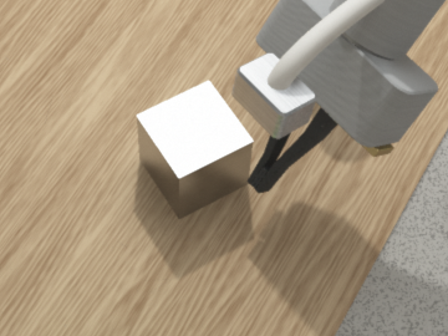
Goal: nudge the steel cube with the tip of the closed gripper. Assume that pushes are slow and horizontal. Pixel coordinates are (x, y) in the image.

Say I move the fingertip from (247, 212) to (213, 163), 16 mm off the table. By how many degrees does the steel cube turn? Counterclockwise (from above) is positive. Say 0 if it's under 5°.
32
